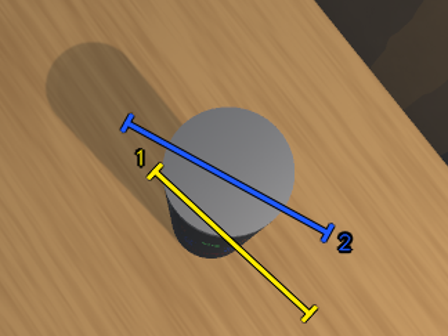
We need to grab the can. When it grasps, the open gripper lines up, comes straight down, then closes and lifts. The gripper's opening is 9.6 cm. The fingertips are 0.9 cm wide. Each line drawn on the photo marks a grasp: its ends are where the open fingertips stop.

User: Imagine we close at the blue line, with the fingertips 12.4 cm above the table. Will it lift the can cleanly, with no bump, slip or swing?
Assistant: Yes
